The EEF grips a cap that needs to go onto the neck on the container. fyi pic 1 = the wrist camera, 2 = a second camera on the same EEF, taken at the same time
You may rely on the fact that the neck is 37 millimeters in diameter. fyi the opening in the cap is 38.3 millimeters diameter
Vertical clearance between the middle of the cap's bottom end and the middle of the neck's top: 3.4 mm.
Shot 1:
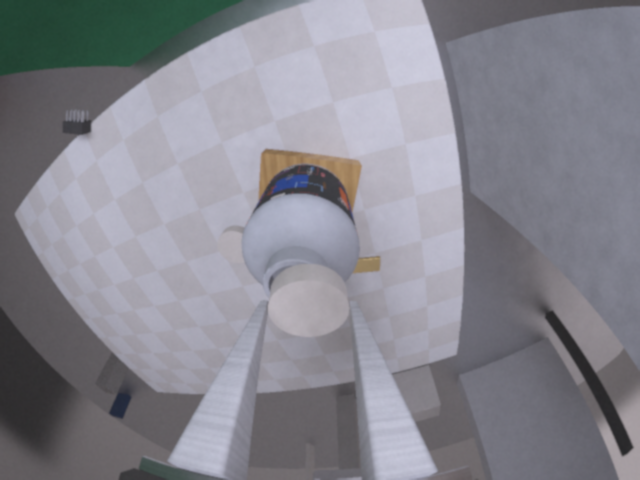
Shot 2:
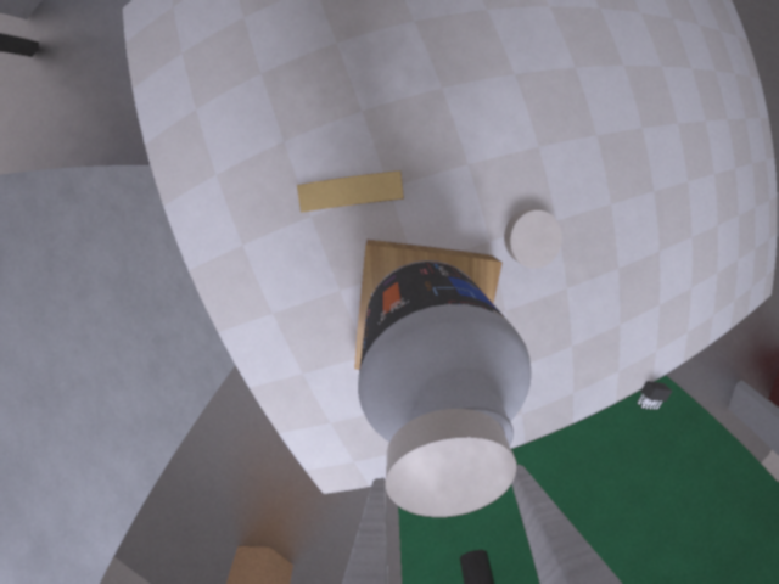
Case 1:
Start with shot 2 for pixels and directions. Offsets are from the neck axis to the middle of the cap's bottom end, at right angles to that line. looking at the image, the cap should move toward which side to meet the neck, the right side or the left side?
the right side
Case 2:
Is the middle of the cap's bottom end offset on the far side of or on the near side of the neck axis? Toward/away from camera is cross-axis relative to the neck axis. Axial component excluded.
Near side
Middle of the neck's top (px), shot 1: (295, 287)
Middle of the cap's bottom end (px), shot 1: (308, 294)
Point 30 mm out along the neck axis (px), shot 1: (291, 329)
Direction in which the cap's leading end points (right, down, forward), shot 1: [-0.04, -0.51, 0.86]
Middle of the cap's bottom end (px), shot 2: (447, 453)
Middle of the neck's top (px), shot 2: (464, 447)
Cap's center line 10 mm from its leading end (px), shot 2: (450, 475)
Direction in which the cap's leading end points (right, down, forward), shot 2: [0.02, -0.32, 0.95]
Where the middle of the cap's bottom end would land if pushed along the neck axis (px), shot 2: (445, 446)
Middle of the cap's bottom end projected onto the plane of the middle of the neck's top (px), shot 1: (308, 290)
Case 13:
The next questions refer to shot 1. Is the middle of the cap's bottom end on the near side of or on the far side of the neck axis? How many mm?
Far side, 0.9 mm
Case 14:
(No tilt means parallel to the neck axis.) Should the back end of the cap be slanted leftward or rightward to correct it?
It should be slanted leftward.
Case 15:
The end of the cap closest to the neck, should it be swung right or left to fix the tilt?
It should be swung right.
